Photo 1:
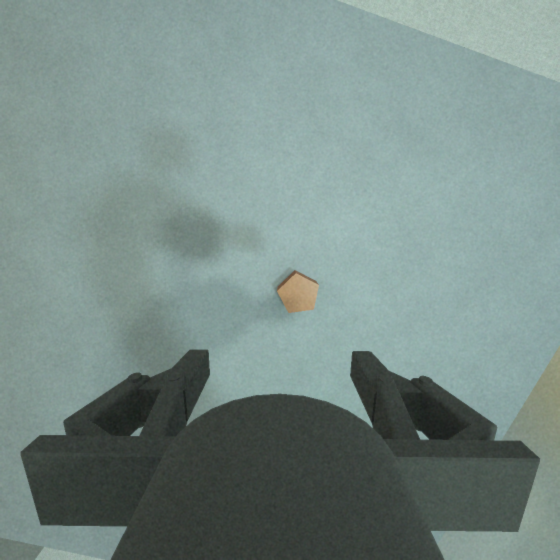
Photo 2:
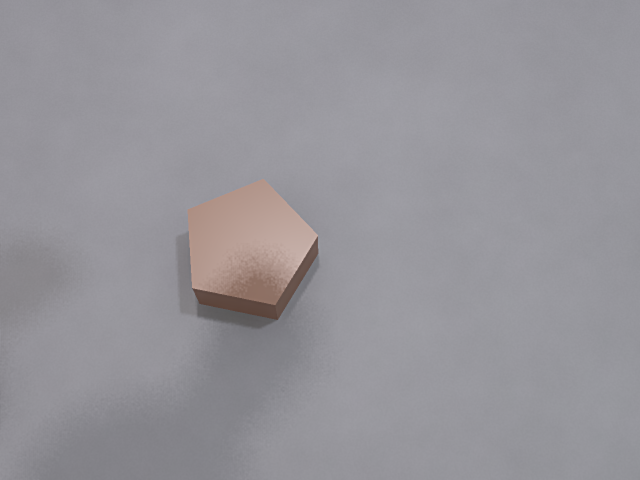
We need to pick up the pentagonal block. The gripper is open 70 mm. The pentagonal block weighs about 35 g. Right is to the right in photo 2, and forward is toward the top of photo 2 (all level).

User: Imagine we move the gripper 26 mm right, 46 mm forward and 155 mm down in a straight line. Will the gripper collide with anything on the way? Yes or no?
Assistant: No
